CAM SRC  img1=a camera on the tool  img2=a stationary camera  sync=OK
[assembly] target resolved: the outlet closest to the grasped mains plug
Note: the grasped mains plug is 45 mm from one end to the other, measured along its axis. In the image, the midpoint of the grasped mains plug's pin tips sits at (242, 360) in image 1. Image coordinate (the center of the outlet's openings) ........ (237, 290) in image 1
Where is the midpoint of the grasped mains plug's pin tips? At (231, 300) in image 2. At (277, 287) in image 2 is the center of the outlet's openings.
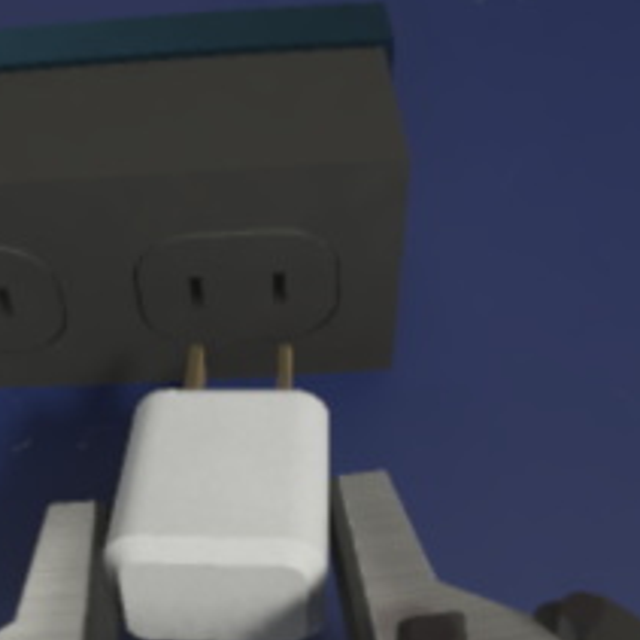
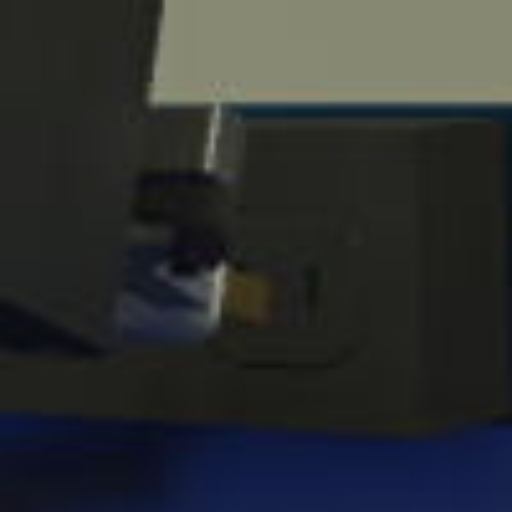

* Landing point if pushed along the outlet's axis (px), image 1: (239, 293)
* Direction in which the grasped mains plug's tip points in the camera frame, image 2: [0.66, 0.16, 0.73]
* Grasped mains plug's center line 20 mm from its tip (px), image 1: (232, 453)
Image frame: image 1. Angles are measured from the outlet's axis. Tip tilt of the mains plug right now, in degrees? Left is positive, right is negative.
-5°
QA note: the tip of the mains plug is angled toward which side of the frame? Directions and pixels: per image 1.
Right
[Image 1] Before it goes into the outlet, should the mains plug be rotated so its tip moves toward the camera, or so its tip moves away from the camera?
It should be rotated so its tip moves toward the camera.
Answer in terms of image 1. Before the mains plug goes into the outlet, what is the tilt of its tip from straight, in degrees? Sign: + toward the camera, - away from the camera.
-14°
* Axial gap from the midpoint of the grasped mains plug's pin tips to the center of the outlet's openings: 13.1 mm
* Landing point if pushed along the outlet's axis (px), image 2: (278, 292)
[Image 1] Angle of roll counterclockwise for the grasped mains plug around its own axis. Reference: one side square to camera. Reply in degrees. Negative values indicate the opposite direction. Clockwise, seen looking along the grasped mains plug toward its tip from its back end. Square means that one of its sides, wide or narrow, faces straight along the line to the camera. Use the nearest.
7
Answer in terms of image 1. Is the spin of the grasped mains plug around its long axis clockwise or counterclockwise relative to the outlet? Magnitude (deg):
0 degrees
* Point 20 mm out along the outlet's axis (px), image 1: (241, 396)
